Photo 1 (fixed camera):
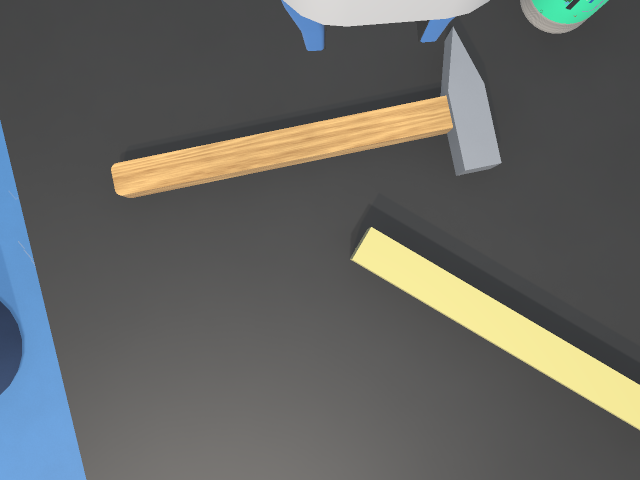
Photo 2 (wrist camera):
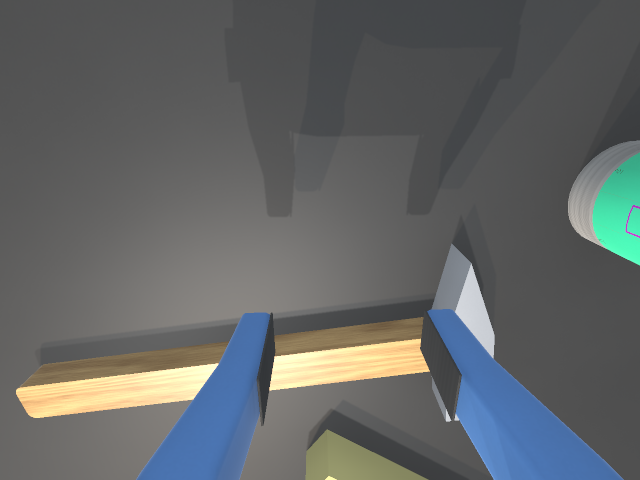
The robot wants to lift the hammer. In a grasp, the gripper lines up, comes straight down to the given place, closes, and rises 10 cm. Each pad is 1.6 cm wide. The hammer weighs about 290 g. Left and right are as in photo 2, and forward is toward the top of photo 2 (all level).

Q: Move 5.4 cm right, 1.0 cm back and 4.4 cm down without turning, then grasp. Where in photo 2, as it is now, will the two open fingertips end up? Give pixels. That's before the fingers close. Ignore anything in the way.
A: [401, 292] and [507, 290]

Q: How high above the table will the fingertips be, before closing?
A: 0.6 cm

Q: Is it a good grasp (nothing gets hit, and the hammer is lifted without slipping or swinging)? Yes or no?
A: Yes

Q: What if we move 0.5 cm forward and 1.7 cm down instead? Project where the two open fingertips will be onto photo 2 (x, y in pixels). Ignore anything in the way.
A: [278, 293] and [410, 290]

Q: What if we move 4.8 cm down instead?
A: [285, 270] and [392, 268]

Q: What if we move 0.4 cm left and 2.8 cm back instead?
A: [267, 396] and [404, 393]

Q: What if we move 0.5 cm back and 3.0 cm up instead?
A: [262, 419] and [453, 415]
